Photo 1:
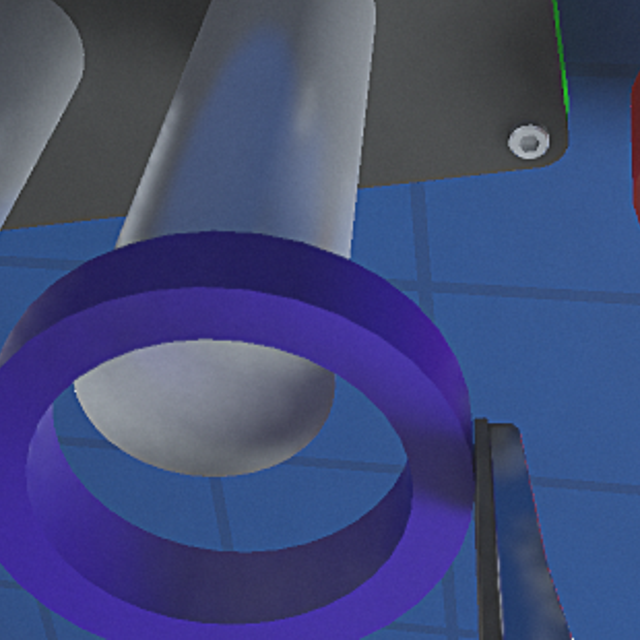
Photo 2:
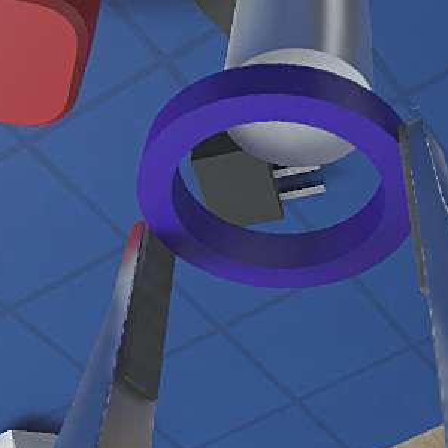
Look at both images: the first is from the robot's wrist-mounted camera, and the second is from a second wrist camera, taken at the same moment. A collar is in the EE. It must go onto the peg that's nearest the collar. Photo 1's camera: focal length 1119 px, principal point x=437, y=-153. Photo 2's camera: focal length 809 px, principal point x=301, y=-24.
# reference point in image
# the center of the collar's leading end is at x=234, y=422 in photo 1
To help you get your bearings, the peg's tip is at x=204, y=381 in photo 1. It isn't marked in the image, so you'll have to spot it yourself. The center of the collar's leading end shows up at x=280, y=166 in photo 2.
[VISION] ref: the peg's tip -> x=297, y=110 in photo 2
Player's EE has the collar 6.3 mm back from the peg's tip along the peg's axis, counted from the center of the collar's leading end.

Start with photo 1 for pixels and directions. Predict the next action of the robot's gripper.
Move the collar 3.0 mm to the left and 3.5 mm away from the viewer. Then push it straight on.
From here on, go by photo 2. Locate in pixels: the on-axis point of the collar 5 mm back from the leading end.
x=278, y=195
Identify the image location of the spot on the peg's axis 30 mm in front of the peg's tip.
x=286, y=305
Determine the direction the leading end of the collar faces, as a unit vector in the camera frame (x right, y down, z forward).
[0.03, -0.55, 0.83]
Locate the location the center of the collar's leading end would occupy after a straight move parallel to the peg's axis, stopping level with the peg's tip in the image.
x=283, y=132
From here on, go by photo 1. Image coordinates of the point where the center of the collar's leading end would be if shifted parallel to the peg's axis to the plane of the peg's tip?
x=247, y=356
